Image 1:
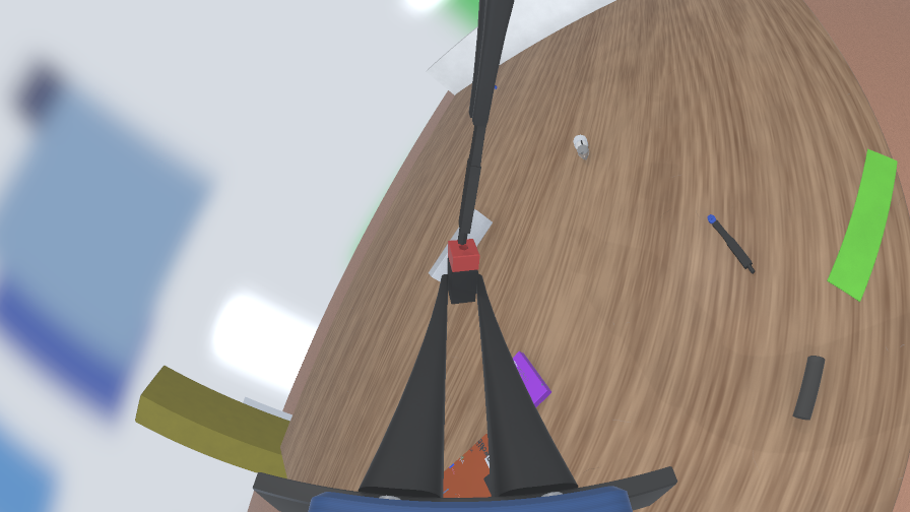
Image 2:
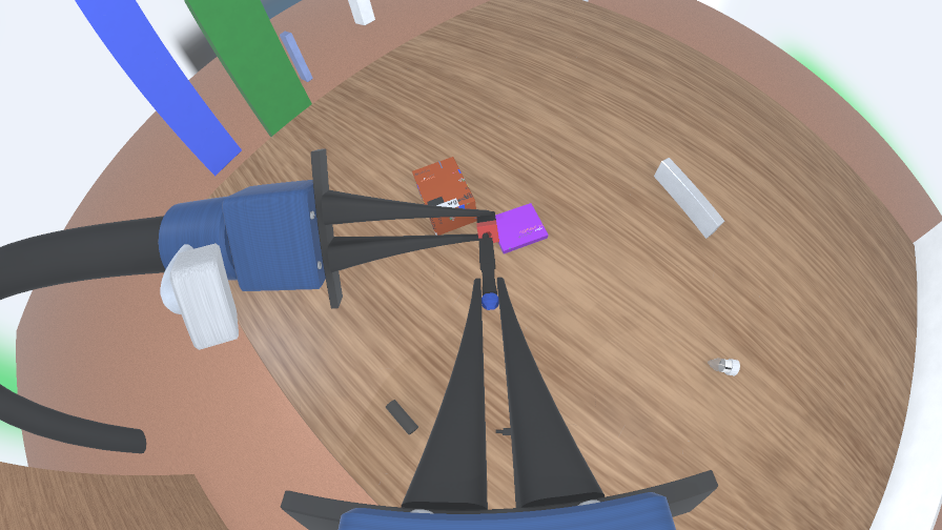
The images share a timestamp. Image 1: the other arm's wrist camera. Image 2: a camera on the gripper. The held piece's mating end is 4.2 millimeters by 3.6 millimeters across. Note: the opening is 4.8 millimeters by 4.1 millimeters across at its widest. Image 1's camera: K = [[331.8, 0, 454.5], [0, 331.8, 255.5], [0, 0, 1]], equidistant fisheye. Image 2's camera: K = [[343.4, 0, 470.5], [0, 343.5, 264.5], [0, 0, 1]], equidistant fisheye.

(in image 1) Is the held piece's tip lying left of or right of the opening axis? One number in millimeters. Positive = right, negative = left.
-0.9

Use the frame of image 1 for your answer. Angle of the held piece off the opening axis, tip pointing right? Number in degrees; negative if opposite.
-5.0

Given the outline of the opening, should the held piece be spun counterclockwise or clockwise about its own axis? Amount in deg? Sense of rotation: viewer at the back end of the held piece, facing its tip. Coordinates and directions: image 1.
Hard to tell from this view: probably between 14.0° clockwise and 23.0° counterclockwise. A closer look or another angle would help.
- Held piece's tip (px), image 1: [461, 242]
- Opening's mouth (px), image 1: [463, 247]
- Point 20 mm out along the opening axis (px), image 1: [465, 209]
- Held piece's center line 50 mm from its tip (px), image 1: [479, 133]
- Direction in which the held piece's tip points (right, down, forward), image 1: [-0.12, 0.79, 0.61]
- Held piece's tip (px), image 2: [485, 235]
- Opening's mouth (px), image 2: [488, 234]
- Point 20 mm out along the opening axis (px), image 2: [489, 246]
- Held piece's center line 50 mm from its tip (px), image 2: [488, 278]
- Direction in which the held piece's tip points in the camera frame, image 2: [0.01, -0.50, 0.86]
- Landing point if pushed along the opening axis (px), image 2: [485, 233]
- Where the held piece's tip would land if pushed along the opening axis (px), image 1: [461, 249]

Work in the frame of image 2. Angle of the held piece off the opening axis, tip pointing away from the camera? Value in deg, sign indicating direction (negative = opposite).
-5.1
